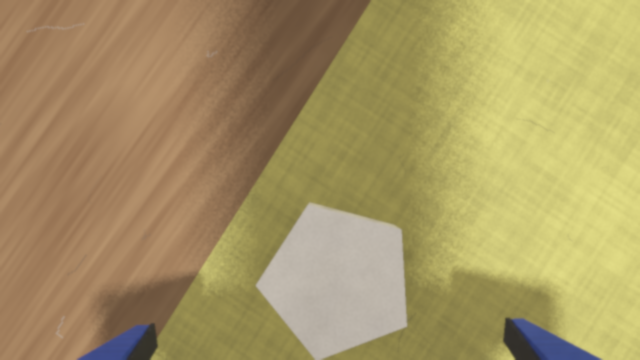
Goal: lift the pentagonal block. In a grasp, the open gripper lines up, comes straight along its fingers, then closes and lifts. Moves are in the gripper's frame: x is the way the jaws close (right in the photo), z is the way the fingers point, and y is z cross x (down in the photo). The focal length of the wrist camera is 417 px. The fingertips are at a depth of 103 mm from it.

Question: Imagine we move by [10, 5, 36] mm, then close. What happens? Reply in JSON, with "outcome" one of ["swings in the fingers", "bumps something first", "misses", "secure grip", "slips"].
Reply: {"outcome": "secure grip"}

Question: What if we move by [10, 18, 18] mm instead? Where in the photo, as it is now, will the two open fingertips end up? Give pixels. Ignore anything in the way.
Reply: [221, 349] and [507, 344]

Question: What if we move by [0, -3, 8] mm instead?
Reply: [168, 304] and [493, 299]

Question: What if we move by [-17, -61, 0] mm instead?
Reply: [42, 85] and [447, 74]

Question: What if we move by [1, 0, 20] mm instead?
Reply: [185, 294] and [478, 288]
